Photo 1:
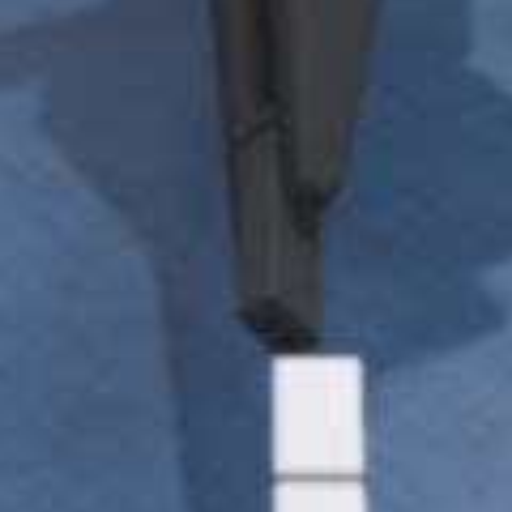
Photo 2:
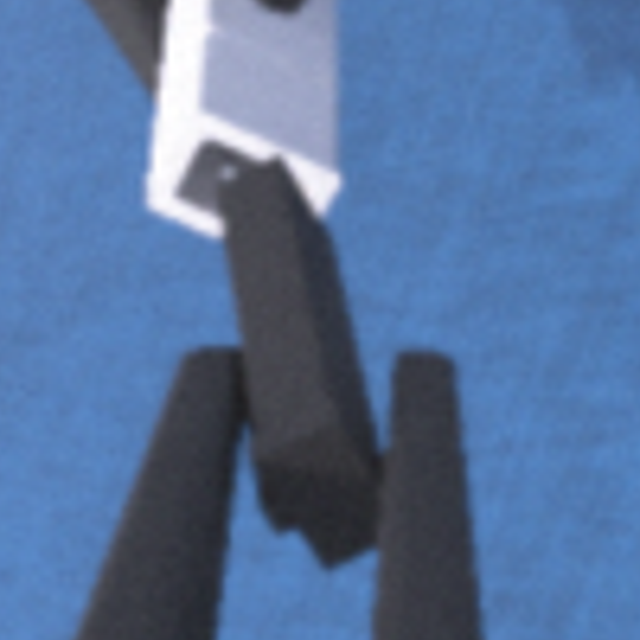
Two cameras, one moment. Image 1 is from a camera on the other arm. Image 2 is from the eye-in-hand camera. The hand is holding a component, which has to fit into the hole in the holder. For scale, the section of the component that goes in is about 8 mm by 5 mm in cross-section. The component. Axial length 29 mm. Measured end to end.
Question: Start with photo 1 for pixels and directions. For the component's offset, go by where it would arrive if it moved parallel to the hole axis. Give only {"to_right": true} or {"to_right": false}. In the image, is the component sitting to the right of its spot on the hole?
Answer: {"to_right": false}

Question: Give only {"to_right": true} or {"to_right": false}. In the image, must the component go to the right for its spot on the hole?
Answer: {"to_right": true}

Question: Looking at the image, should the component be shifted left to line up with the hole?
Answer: No

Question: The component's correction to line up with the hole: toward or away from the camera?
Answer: Toward

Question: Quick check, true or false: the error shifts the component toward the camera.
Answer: False

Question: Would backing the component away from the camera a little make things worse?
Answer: Yes

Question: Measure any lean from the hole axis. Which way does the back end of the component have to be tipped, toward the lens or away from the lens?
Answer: Toward the lens
